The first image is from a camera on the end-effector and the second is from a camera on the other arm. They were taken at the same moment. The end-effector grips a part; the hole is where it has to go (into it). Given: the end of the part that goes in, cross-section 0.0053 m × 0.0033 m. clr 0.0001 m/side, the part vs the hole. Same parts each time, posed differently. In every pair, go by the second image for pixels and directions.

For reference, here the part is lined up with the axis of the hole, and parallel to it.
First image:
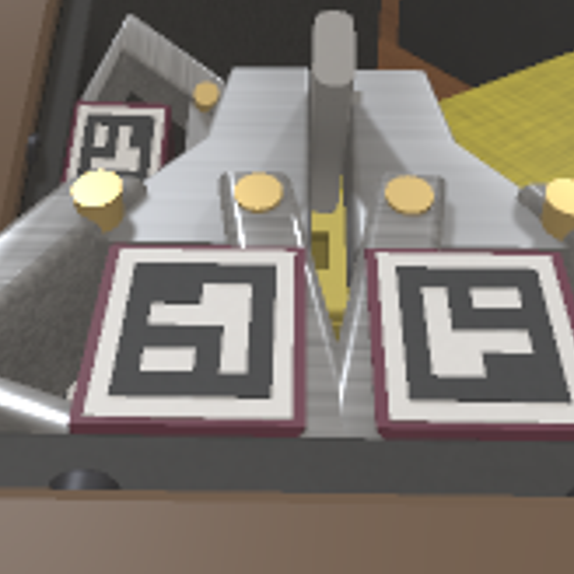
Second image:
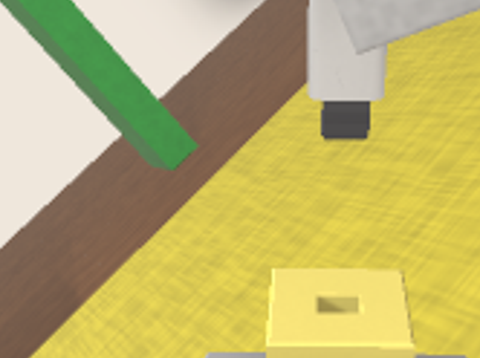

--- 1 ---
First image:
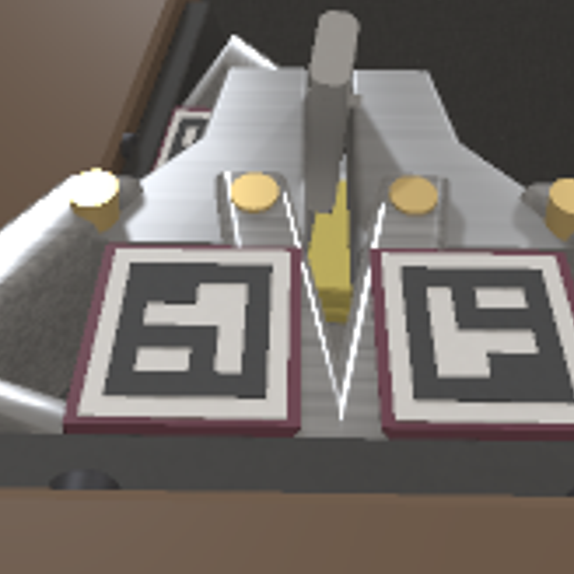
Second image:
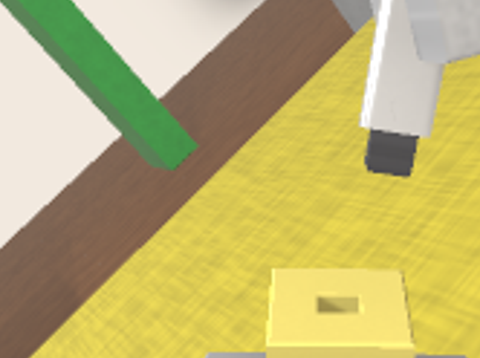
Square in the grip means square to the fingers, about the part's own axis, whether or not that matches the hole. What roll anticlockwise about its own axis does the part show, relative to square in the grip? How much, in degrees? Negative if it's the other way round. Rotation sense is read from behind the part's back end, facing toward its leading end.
-9
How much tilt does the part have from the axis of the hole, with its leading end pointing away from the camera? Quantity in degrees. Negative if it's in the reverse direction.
-20
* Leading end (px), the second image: (386, 172)
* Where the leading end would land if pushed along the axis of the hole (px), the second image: (377, 303)
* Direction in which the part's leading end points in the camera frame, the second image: [-0.16, 0.96, 0.24]
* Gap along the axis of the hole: 19 mm

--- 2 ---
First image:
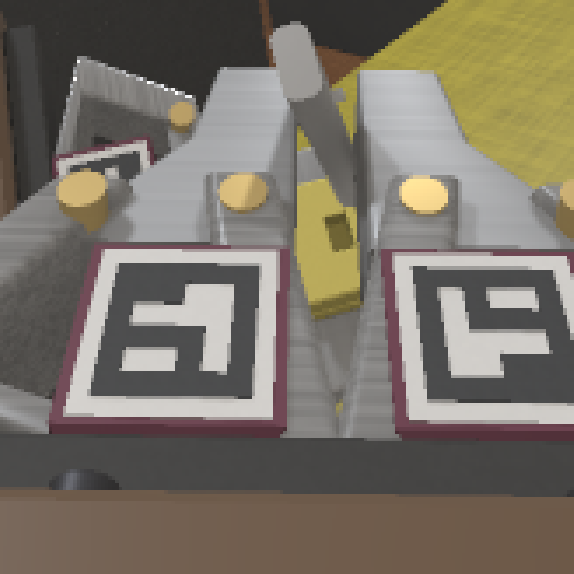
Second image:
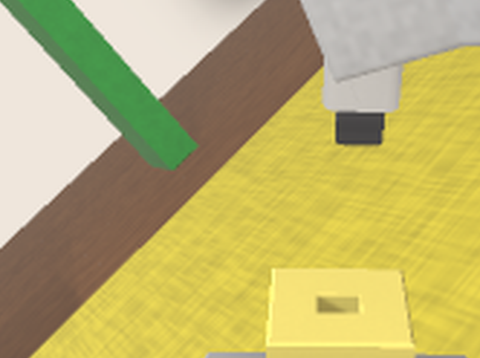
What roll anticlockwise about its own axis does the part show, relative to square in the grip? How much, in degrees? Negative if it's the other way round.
15
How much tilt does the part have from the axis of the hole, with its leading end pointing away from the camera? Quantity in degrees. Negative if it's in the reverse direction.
11
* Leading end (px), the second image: (358, 137)
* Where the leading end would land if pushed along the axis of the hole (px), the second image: (351, 303)
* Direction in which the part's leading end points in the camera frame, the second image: [0.00, 0.71, 0.70]
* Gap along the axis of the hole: 24 mm
